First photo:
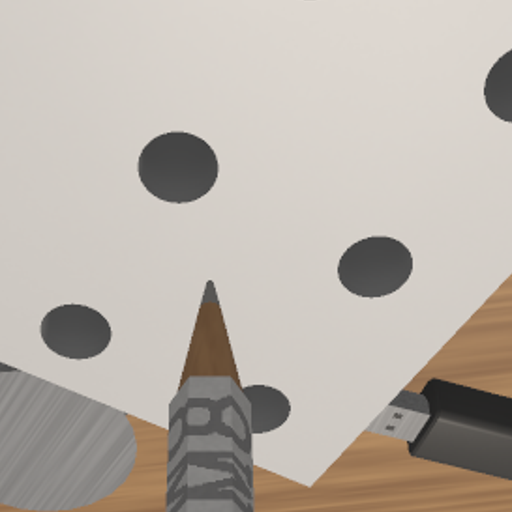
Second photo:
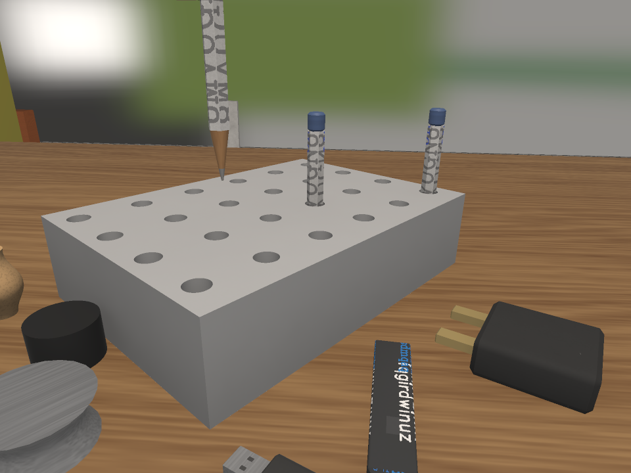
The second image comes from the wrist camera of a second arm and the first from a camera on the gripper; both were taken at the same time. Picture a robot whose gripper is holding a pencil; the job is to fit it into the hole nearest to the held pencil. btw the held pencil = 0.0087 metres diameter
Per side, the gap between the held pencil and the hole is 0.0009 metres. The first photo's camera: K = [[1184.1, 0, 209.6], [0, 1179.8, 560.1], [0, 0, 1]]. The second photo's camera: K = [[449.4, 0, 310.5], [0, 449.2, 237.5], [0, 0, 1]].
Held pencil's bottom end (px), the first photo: (210, 283)
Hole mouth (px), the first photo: (178, 168)
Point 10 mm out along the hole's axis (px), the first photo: (176, 213)
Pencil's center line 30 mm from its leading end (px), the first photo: (210, 466)
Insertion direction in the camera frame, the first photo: [0.00, -0.77, 0.63]
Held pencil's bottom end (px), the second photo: (222, 180)
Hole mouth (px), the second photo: (216, 235)
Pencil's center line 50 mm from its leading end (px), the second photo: (214, 47)
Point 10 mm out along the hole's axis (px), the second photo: (214, 213)
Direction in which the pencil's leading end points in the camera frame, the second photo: [-0.01, 0.93, 0.38]
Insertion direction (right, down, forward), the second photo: [-0.01, 0.93, 0.38]
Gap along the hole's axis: 24.7 mm
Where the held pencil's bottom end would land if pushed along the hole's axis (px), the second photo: (225, 236)
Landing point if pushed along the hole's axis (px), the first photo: (210, 165)
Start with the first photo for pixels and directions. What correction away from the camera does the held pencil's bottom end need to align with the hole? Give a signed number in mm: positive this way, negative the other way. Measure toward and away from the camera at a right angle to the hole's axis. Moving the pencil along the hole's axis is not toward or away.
0.5
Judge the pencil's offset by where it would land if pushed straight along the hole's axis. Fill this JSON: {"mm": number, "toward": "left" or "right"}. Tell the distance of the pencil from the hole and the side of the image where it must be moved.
{"mm": 4.2, "toward": "left"}
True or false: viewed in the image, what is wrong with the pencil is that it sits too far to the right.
True
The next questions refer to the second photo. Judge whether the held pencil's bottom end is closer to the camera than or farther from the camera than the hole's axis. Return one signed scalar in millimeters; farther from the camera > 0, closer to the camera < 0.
-1.4
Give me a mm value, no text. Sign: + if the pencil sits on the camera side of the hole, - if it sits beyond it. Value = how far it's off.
1.4
